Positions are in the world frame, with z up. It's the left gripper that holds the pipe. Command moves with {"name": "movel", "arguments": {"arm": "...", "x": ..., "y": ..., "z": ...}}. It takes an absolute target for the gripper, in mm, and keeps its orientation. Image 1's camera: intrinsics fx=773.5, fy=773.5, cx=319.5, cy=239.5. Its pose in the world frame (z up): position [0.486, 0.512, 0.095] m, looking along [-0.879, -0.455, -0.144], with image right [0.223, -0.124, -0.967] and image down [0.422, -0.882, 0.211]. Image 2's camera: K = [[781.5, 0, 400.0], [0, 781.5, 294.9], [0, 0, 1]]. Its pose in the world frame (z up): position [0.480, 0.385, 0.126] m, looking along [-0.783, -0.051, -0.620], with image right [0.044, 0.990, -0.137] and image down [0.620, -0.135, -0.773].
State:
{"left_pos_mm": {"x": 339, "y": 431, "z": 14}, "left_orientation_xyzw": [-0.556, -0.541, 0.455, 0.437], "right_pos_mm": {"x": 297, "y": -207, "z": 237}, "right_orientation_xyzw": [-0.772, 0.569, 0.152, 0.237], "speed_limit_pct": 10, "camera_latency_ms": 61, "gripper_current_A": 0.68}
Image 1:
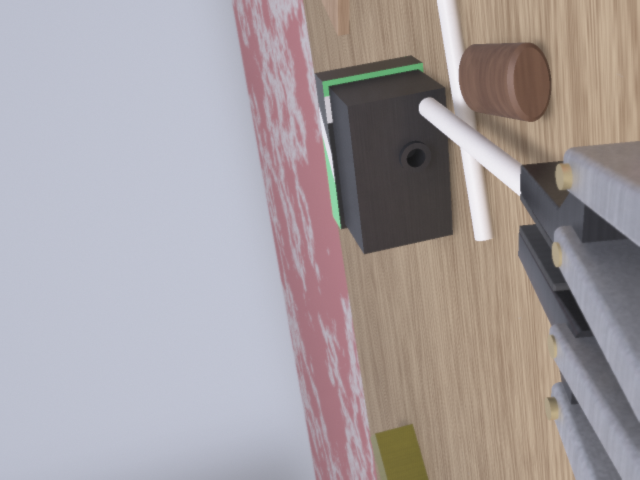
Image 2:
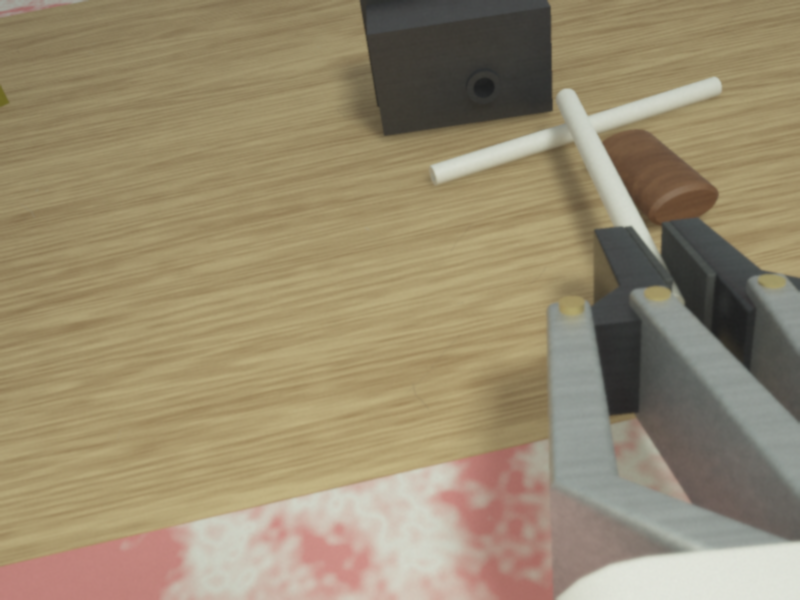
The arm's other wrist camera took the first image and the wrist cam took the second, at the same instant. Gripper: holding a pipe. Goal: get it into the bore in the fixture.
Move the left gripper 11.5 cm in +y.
{"name": "movel", "arguments": {"arm": "left", "x": 339, "y": 546, "z": 14}}
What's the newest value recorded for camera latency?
61 ms
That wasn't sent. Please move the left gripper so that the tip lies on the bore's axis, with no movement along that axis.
{"name": "movel", "arguments": {"arm": "left", "x": 339, "y": 407, "z": 14}}
